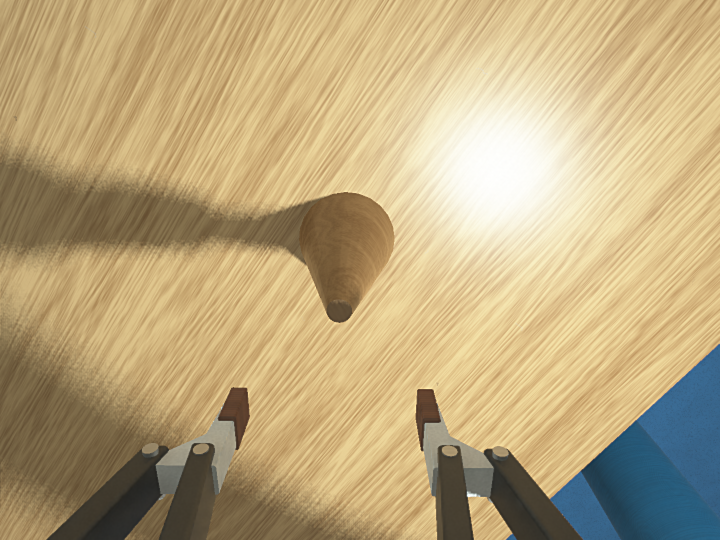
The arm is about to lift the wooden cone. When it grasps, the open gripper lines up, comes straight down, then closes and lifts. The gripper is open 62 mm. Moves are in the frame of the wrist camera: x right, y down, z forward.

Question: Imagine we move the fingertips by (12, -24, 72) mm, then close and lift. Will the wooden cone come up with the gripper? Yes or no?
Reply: No
